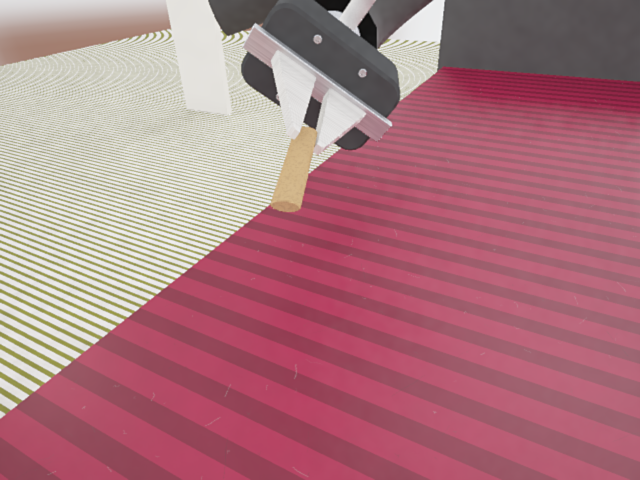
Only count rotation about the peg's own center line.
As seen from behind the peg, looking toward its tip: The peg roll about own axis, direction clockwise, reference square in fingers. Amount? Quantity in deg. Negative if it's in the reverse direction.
+30.3
